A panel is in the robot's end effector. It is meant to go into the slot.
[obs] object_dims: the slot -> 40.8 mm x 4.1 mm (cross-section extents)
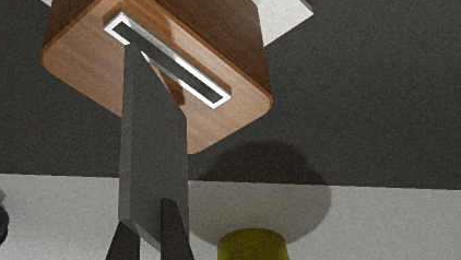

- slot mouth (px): [170, 65]
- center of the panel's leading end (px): [158, 83]
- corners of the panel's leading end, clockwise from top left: [124, 44], [134, 41], [186, 116], [178, 118]
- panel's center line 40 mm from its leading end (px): [158, 218]
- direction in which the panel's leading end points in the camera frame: [0.03, -0.87, 0.49]
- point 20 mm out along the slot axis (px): [171, 119]
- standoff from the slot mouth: 3.6 mm
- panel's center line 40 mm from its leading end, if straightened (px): [156, 204]
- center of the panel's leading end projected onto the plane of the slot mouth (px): [158, 74]

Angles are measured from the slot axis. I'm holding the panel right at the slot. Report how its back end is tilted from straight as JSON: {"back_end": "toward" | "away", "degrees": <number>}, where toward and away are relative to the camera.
{"back_end": "away", "degrees": 11}

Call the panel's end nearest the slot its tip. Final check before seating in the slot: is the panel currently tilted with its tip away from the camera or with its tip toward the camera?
It is tilted with its tip 11° toward the camera.

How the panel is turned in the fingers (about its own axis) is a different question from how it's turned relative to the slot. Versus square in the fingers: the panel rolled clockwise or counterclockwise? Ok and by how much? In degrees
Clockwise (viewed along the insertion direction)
counterclockwise, 24 deg

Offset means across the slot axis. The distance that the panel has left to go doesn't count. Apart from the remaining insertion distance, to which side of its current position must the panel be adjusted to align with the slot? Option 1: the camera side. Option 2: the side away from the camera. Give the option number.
1

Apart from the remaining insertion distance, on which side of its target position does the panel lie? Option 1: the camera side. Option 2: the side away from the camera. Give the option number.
2

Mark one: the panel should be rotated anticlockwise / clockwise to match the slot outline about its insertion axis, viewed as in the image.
anticlockwise

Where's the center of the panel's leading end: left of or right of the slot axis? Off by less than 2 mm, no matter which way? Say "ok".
left

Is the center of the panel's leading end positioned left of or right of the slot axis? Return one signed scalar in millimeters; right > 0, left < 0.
-3.5
